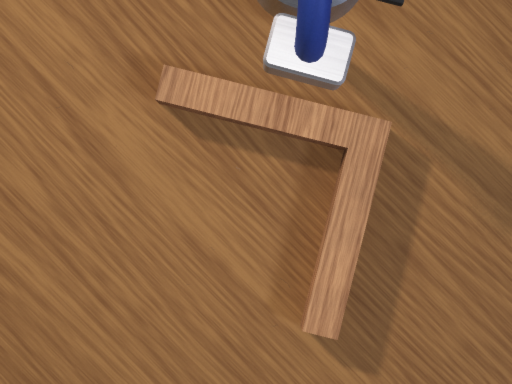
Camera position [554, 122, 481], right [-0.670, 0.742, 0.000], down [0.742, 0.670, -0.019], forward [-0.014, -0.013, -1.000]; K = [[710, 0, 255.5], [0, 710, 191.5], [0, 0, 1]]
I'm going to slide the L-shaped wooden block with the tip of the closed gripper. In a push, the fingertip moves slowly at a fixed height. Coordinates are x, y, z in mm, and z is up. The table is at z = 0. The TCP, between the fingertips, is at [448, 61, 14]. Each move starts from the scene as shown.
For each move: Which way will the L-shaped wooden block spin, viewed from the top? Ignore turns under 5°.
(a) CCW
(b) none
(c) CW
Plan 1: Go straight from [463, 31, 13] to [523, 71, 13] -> a
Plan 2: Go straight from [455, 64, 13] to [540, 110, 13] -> a
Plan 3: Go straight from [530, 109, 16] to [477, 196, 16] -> b
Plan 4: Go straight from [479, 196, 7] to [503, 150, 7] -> b
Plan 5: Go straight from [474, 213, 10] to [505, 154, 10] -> b
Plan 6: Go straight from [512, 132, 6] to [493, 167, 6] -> b
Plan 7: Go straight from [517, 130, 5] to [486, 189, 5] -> b
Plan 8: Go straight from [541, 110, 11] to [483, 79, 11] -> c
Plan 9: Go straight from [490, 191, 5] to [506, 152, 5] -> b
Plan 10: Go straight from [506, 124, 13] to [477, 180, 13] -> c
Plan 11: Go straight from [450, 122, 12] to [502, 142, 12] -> c
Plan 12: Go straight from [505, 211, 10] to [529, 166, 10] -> c
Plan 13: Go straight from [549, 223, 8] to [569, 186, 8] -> c
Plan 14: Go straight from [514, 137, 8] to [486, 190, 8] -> b
